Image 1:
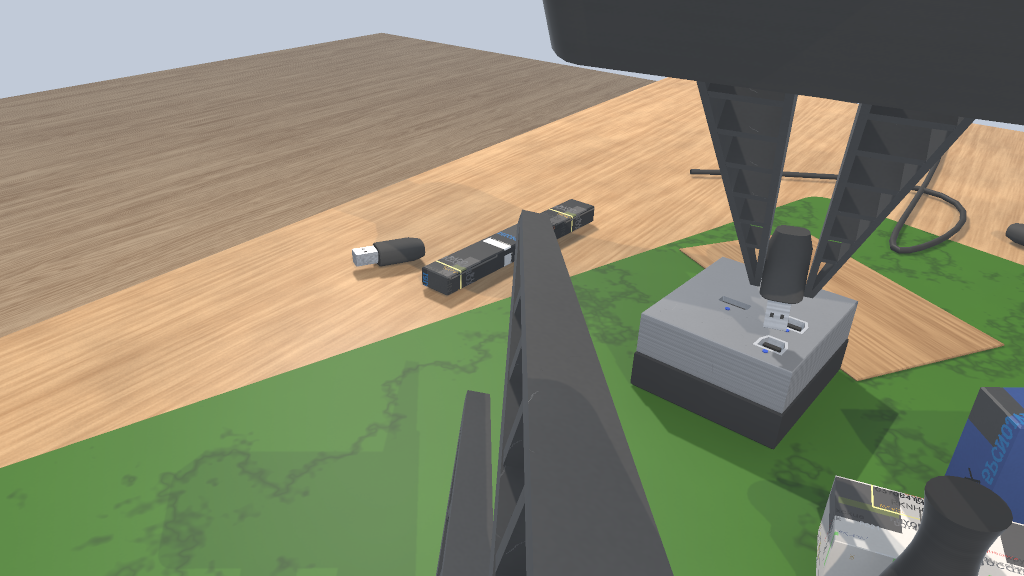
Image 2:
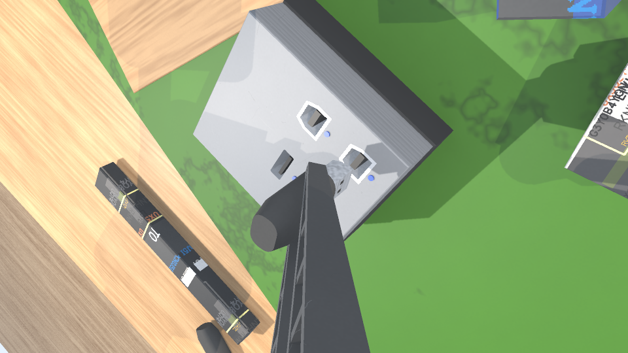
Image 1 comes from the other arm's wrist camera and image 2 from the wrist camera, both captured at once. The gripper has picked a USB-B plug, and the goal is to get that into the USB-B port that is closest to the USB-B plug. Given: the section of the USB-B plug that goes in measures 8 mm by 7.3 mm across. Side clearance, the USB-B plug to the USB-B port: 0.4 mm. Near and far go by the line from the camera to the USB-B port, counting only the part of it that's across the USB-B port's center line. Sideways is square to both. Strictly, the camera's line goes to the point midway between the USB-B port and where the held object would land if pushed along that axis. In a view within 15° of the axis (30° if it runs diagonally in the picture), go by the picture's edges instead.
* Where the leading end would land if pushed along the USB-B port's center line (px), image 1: (771, 343)
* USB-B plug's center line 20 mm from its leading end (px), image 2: (302, 202)
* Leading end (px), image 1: (775, 324)
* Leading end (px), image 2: (340, 172)
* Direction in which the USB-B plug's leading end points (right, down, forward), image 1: [0.00, 0.88, 0.47]
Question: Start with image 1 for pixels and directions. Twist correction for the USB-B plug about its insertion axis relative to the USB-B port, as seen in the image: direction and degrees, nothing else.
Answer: clockwise 16°
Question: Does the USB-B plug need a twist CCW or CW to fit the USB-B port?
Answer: It needs a 16° twist CW.
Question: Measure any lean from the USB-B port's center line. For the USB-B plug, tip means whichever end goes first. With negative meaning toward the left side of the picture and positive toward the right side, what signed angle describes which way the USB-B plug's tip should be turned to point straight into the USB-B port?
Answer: -2°
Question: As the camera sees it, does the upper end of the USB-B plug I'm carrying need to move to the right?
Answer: Yes
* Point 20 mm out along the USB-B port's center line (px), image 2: (320, 188)
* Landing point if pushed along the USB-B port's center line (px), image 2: (353, 162)
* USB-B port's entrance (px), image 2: (355, 162)
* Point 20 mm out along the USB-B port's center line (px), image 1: (783, 296)
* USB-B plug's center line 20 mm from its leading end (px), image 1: (784, 276)
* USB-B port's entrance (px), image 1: (772, 344)
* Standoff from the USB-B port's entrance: 7.8 mm
